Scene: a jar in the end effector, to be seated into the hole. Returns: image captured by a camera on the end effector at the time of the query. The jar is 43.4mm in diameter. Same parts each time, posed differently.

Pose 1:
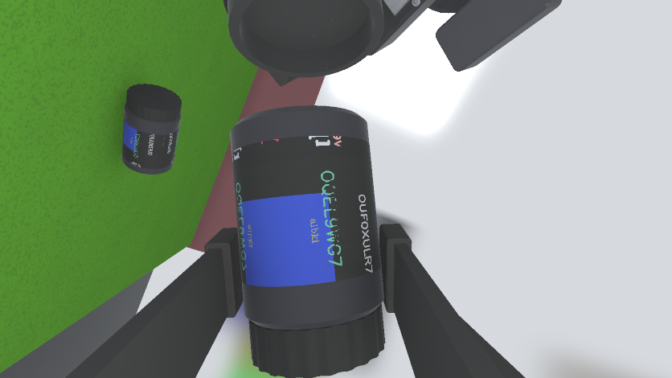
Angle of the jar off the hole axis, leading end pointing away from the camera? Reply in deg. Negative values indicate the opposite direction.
-9

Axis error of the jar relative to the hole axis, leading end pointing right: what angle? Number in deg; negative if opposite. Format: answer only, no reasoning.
0

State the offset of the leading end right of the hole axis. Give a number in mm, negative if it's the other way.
-5

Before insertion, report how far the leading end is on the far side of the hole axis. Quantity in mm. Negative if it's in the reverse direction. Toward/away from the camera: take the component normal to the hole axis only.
0

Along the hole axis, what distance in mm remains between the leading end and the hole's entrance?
33 mm

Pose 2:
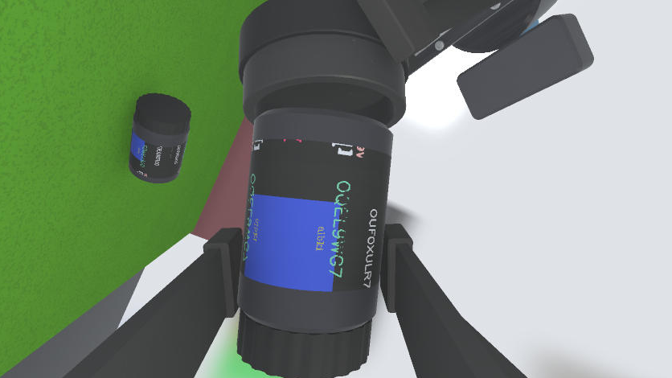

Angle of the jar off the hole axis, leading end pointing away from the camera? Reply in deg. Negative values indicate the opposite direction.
-10

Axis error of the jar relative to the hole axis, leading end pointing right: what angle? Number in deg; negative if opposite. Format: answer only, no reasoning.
+7

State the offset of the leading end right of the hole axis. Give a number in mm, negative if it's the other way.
0

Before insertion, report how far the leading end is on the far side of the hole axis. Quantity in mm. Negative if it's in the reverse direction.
-3

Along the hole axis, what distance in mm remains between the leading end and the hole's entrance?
4 mm
